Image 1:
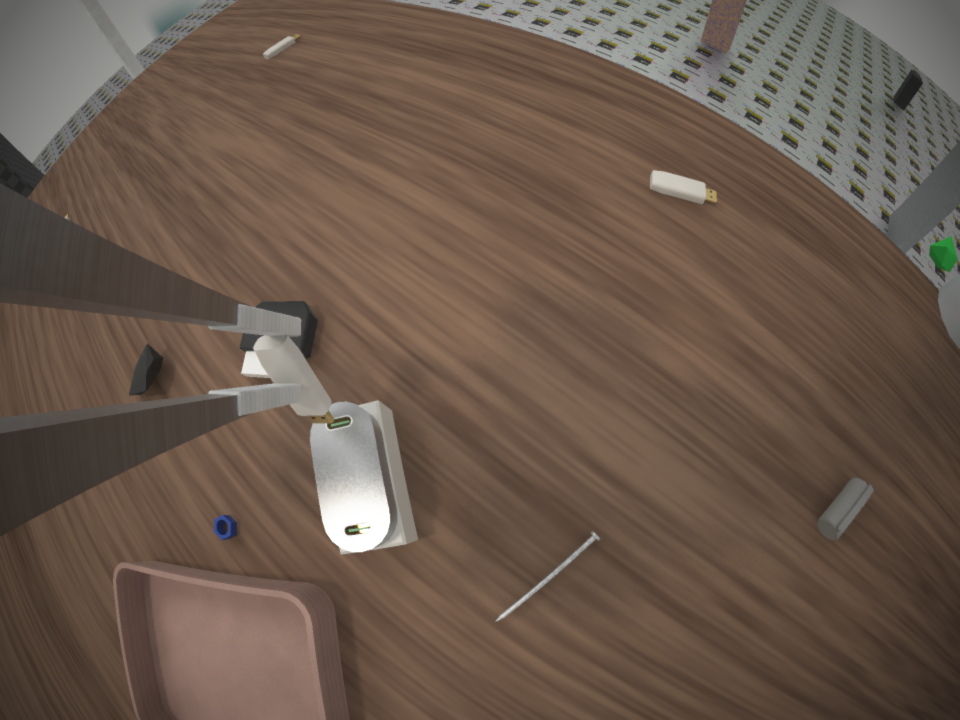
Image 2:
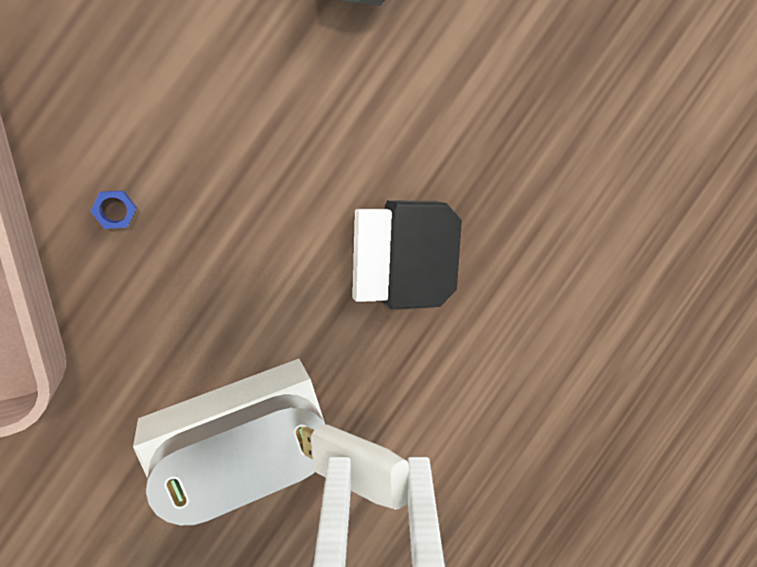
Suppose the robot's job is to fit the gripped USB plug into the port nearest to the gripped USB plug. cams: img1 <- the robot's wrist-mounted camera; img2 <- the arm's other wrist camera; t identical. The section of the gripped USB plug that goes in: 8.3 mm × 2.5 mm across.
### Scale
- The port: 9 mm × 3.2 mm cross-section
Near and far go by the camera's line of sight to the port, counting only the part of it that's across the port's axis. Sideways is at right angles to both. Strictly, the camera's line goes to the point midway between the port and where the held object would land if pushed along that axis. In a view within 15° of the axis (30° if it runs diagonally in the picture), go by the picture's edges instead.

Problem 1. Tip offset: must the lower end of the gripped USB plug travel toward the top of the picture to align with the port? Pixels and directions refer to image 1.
yes

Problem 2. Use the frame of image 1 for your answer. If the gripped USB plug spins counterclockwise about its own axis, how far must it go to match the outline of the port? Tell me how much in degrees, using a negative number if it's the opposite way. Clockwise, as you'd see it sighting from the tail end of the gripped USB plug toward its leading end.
14

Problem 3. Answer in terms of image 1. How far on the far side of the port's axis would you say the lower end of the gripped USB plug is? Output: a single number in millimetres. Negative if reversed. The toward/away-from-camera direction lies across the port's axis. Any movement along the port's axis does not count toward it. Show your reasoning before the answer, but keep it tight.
Image 1: leading end at (323, 420), port at (338, 422)
Image 2: leading end at (305, 441), port at (304, 440)
Let g be the gap along the axis, d the offset away from image 1's camera, and s the offset downward in image 1
s ≈ 1.6 mm
In image 1 it looks 4.7 mm out along the axis: 0.43 g + 0.9 d - 0.01 s = 4.7
In image 2 it looks 0.4 mm out along the axis: 0.51 g - 0.67 d - 0.53 s = 0.4
Solving: g = 5.7 mm, d = 2.5 mm
Answer: 2.5

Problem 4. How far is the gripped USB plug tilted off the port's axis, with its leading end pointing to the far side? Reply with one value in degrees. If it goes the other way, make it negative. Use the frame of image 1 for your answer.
-15

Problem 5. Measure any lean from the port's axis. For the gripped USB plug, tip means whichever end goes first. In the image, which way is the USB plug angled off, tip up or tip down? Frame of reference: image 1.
Tip down

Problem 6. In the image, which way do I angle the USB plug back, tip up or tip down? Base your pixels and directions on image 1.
Tip up
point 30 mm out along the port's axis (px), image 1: (296, 401)
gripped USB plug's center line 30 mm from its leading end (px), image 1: (279, 356)
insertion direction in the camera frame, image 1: [0.08, 0.32, 0.94]
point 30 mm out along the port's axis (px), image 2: (329, 503)
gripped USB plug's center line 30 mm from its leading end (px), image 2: (382, 476)
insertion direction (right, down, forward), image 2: [-0.32, -0.22, 0.92]
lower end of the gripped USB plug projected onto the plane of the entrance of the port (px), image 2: (301, 431)
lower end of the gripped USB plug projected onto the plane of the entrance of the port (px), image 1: (330, 424)
